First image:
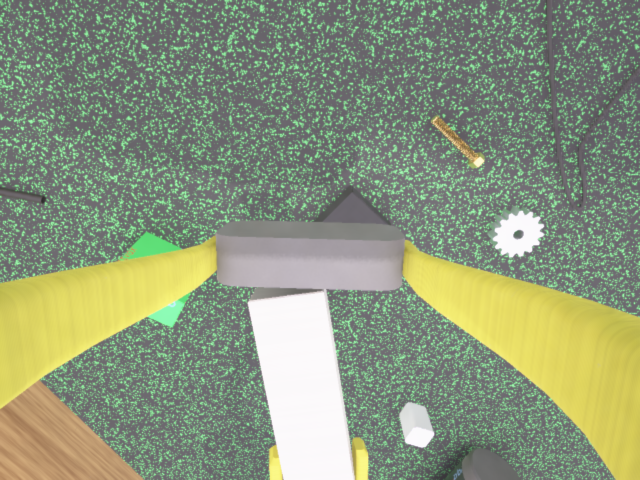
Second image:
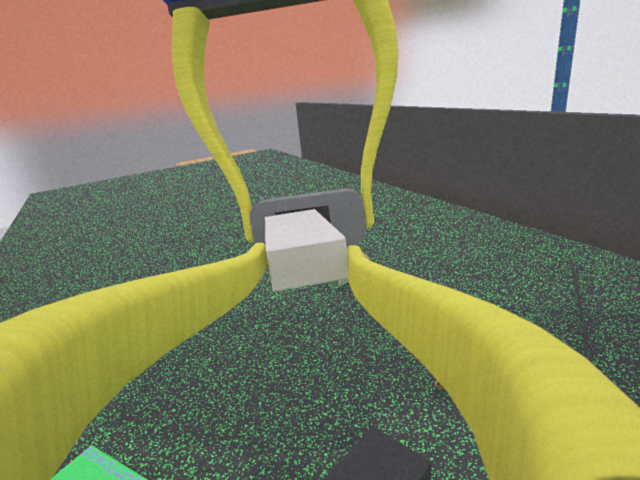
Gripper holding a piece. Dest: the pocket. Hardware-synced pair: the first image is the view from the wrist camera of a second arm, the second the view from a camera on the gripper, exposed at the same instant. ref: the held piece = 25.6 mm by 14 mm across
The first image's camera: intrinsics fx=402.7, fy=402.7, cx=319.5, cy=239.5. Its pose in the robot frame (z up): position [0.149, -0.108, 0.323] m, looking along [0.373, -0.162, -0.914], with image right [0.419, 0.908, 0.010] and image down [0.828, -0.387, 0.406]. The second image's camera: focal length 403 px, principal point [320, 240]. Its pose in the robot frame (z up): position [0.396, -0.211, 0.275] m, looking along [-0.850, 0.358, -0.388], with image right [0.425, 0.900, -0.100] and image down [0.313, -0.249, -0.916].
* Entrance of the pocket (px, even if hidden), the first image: [304, 274]
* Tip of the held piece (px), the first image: [287, 289]
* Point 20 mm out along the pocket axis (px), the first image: [303, 327]
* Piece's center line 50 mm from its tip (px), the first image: [309, 413]
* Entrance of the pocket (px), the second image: [303, 224]
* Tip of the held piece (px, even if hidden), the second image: [292, 226]
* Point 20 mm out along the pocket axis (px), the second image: [300, 231]
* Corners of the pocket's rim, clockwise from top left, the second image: [274, 212], [328, 205], [332, 236], [279, 243]
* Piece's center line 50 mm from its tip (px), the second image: [300, 245]
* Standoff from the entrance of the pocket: 5.4 mm
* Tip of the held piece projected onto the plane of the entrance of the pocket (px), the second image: [293, 224]
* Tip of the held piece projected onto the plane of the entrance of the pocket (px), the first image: [287, 274]
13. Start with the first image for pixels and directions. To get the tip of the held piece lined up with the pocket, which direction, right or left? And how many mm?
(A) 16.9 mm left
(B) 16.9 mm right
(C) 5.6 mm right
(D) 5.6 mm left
C
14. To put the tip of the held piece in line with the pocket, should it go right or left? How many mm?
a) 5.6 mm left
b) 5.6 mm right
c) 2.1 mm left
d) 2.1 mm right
b
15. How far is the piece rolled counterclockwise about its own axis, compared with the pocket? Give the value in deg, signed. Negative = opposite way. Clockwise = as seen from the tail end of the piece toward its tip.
0
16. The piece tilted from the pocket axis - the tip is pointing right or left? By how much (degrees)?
Left, 10°
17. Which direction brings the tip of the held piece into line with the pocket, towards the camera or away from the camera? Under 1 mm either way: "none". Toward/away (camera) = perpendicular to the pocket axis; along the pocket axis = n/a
none
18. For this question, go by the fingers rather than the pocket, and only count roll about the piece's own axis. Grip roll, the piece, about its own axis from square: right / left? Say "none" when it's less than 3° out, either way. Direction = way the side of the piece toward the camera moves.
Left
